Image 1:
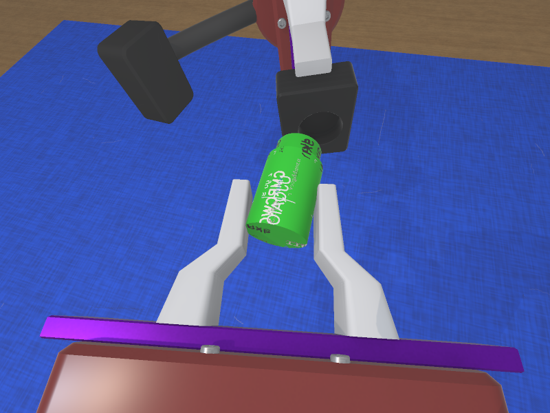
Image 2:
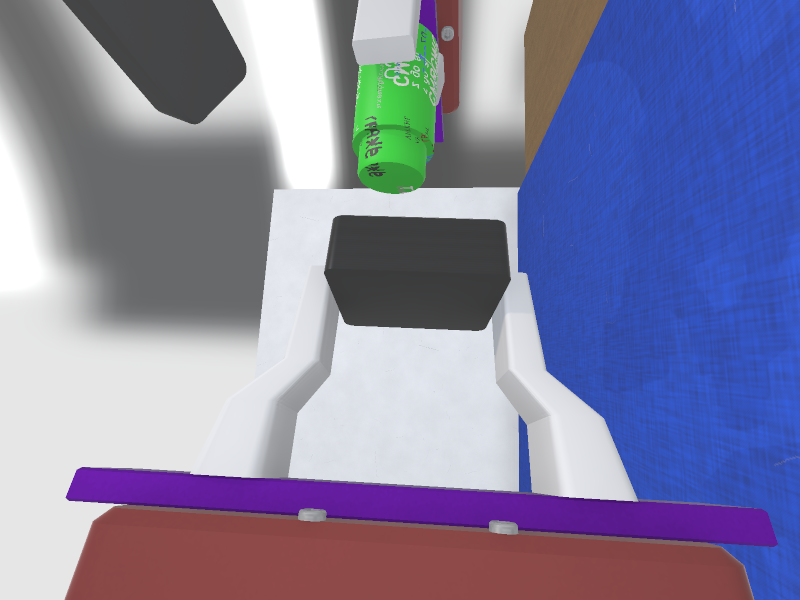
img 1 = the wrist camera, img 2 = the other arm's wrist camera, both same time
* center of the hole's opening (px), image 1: (320, 130)
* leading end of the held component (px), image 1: (299, 148)
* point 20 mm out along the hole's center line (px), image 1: (325, 161)
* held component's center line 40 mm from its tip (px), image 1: (276, 233)
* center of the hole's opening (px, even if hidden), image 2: (423, 258)
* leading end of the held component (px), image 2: (391, 179)
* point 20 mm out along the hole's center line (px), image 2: (425, 204)
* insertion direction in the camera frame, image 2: [-0.05, 0.90, -0.43]
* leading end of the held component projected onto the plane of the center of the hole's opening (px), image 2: (386, 233)
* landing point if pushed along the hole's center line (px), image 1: (296, 116)

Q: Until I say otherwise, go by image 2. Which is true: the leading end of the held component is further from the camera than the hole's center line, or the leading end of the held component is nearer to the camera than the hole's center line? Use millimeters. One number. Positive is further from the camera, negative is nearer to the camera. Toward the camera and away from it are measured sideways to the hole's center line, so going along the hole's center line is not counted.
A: -10.9

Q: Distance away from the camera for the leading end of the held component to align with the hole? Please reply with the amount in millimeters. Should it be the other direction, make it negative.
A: 10.9

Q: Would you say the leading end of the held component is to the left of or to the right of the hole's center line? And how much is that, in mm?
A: left, 10.7 mm

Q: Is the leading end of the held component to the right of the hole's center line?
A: no

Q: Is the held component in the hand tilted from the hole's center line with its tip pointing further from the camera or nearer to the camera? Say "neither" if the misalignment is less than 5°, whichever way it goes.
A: further

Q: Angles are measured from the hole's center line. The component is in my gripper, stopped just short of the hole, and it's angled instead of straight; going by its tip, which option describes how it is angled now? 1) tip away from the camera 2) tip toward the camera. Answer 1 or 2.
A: 1
